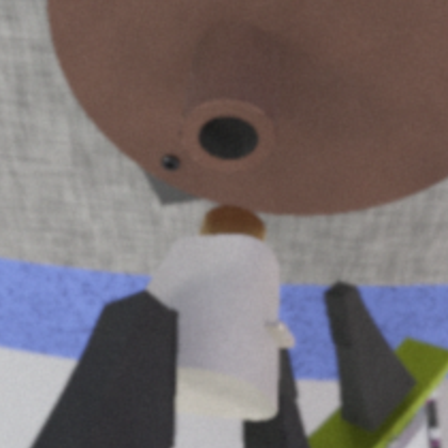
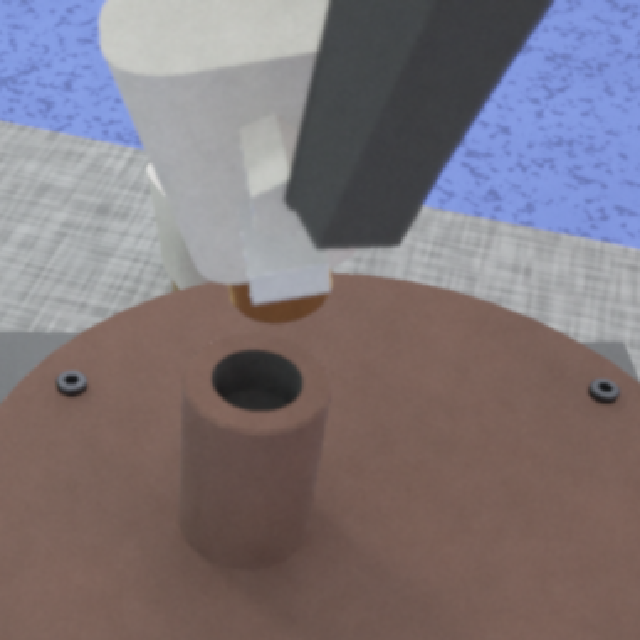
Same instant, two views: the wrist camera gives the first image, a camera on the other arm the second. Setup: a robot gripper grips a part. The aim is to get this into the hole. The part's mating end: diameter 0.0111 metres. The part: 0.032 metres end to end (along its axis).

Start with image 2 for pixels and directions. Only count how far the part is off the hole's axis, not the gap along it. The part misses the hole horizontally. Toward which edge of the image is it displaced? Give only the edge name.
right
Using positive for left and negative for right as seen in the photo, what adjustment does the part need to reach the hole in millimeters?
+2 mm
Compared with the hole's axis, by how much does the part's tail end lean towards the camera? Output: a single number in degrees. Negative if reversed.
3
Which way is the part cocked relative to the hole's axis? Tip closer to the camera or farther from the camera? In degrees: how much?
farther, 3°
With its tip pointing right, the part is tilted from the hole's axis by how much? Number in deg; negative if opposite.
10
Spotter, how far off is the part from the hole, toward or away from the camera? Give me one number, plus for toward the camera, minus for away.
+4 mm
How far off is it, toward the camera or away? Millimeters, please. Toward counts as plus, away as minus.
+4 mm
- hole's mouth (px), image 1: [228, 138]
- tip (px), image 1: [235, 224]
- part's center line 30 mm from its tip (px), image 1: [187, 381]
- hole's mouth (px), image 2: [257, 379]
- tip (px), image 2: [280, 291]
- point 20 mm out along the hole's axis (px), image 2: [270, 243]
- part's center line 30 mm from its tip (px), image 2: [249, 26]
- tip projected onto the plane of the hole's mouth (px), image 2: [268, 406]
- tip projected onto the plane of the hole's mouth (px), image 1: [241, 154]
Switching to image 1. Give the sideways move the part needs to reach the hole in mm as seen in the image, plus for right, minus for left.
-3 mm
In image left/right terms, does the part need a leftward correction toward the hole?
Yes
